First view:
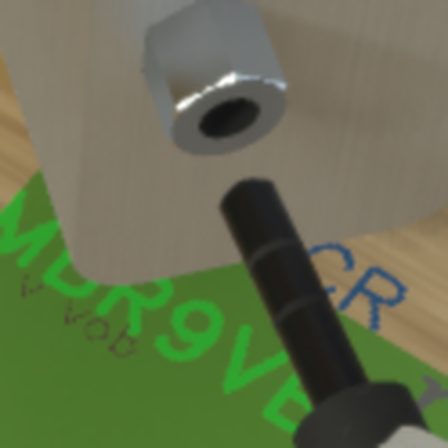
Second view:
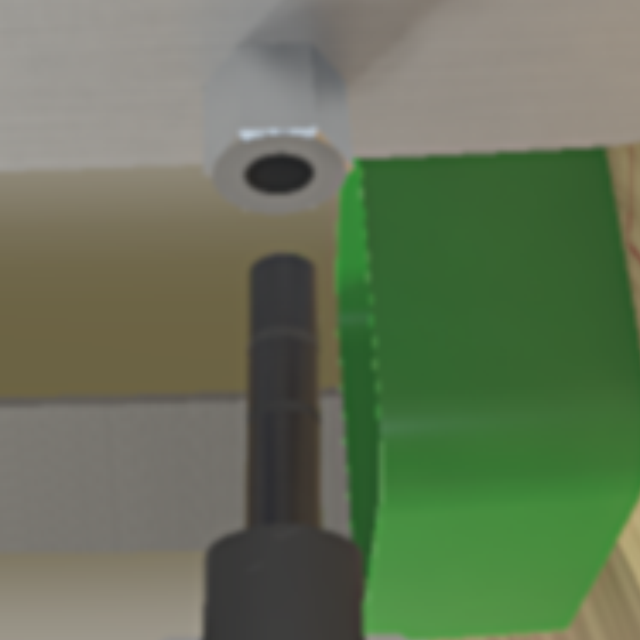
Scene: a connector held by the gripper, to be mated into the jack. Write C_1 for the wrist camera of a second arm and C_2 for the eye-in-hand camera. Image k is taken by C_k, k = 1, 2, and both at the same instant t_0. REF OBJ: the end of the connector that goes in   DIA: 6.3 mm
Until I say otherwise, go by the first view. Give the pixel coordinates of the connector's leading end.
(244, 191)
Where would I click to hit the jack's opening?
(229, 118)
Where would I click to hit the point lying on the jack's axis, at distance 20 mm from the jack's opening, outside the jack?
(286, 270)
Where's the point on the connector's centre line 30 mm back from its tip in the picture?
(352, 419)
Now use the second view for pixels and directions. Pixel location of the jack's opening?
(279, 174)
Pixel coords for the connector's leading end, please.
(283, 265)
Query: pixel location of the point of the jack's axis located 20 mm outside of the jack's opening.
(288, 357)
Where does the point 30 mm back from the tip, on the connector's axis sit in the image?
(283, 560)
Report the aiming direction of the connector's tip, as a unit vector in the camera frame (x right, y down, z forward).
[0.02, -0.68, 0.73]
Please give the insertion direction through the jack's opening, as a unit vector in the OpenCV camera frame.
[-0.02, -0.72, 0.69]
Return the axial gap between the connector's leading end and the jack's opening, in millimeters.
10 mm
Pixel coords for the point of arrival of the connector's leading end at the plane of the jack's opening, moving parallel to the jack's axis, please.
(279, 182)
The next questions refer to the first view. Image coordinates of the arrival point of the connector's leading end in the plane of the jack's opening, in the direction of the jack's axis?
(217, 120)
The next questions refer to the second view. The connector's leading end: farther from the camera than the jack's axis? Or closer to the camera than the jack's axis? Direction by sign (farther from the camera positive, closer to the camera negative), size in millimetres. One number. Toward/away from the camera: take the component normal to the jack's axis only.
1
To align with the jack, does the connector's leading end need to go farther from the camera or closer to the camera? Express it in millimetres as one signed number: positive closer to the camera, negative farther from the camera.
1
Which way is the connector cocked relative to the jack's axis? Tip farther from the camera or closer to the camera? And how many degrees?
Farther, 3°
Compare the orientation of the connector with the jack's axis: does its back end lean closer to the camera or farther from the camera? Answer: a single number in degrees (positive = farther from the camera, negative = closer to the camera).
-3
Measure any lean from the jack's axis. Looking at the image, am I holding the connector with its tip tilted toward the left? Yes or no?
No
